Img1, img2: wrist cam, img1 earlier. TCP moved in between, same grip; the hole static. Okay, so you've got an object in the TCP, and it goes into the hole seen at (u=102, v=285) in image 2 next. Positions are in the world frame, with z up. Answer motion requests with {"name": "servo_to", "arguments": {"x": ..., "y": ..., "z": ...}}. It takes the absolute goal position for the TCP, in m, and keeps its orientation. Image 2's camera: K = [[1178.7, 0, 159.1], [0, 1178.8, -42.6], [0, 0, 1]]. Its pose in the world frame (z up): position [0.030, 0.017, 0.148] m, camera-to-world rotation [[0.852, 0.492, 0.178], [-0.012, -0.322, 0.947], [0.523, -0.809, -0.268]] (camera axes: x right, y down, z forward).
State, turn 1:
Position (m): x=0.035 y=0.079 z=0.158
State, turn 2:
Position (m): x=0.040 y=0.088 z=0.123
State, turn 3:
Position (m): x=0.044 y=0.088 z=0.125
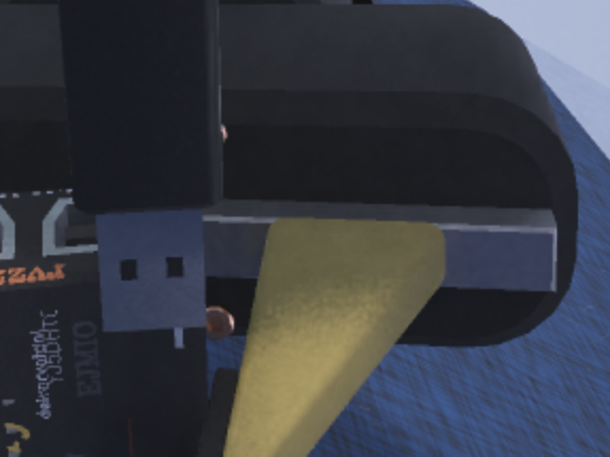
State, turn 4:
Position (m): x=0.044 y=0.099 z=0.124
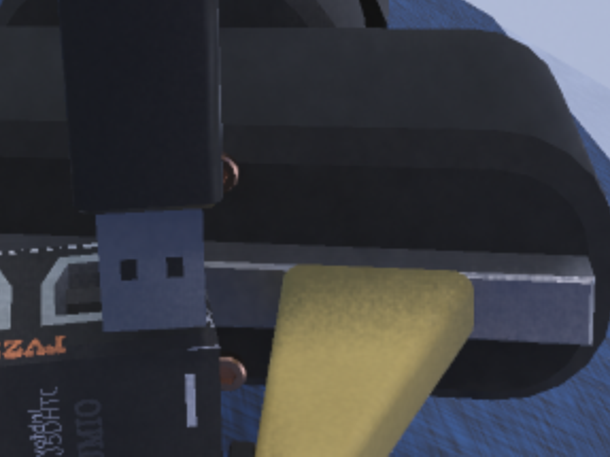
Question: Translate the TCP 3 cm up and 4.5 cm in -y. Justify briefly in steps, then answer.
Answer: Now at x=0.044 y=0.099 z=0.124
Move by x=0.000 y=-0.045 z=0.030
x: 0.044 + 0.000 = 0.044
y: 0.099 - 0.045 = 0.054
z: 0.124 + 0.030 = 0.154
Final answer: {"name": "servo_to", "arguments": {"x": 0.044, "y": 0.054, "z": 0.154}}
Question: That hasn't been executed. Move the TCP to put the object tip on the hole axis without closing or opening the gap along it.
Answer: {"name": "servo_to", "arguments": {"x": 0.040, "y": 0.106, "z": 0.121}}
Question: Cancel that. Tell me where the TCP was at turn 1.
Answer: x=0.035 y=0.079 z=0.158
